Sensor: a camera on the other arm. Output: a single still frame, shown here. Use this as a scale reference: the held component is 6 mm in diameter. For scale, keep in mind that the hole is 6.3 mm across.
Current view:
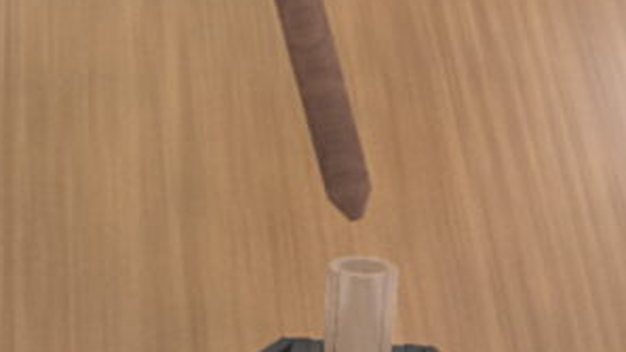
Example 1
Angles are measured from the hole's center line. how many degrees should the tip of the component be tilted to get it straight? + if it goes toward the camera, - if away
+3°
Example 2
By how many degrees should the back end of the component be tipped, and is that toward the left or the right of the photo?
18°, toward the right.
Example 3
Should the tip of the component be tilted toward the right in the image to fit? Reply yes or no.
no
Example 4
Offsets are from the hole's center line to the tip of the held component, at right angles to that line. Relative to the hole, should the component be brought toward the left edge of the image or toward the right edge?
It should be brought toward the right edge.
